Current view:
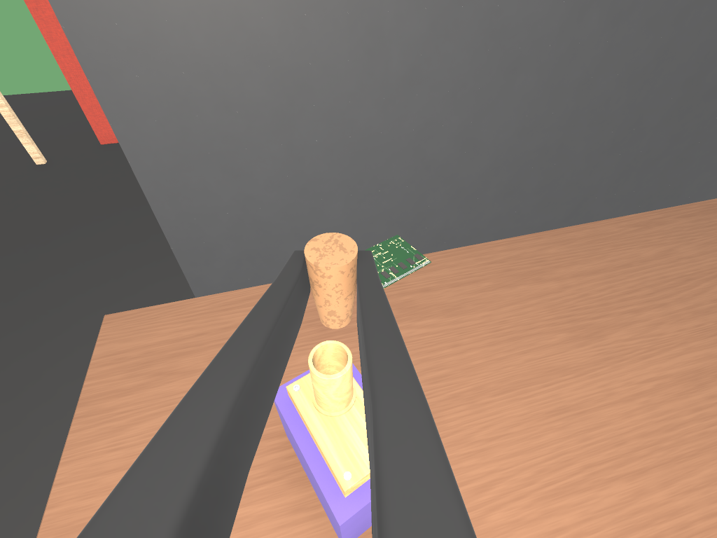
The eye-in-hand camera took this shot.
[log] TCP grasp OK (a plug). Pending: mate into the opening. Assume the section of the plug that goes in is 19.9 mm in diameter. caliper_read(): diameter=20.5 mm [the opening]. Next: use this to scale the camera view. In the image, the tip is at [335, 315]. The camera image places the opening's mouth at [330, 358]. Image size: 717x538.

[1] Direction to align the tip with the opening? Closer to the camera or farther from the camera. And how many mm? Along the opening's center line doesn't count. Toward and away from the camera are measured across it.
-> 4 mm farther
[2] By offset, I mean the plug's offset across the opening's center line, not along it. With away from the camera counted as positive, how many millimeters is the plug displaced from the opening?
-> -4 mm
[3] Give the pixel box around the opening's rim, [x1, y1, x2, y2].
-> [312, 343, 348, 374]
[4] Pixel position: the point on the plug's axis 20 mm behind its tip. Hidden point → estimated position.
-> [333, 287]
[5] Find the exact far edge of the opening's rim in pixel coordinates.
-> [329, 343]
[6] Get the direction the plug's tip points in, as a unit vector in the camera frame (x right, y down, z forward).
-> [0.00, 0.71, 0.70]
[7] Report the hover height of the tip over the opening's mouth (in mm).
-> 45
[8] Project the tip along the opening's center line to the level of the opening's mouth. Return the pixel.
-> [339, 364]
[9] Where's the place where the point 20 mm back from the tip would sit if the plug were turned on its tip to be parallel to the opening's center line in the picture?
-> [333, 287]
